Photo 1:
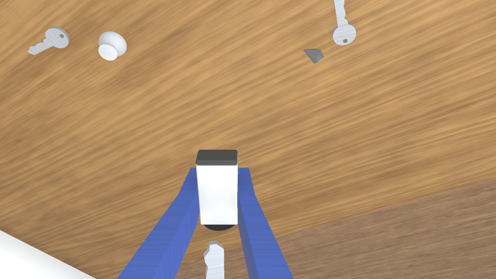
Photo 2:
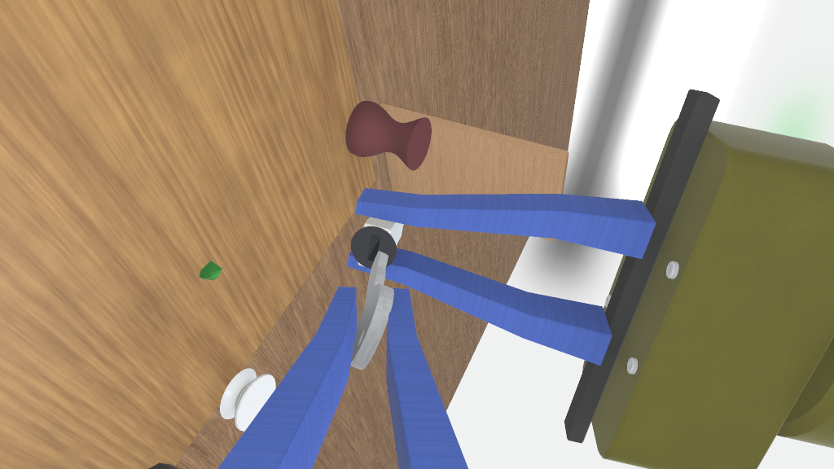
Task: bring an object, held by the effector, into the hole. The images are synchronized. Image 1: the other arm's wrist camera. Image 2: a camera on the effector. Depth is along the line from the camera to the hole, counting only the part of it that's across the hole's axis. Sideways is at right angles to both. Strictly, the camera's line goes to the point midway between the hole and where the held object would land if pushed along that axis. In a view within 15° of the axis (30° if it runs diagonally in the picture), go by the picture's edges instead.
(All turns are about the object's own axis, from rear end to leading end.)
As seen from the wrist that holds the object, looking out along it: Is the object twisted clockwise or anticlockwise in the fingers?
clockwise
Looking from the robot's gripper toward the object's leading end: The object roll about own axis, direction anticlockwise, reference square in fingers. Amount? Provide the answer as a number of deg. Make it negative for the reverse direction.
-23.0
